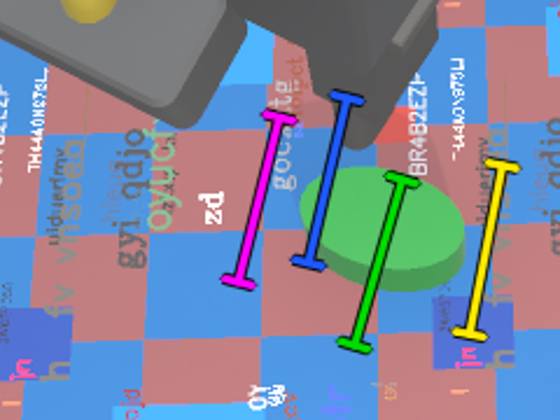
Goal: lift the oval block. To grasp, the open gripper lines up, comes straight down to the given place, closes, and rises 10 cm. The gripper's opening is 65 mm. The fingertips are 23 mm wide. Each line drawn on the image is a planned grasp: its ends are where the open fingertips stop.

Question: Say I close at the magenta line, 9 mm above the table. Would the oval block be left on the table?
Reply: Yes.
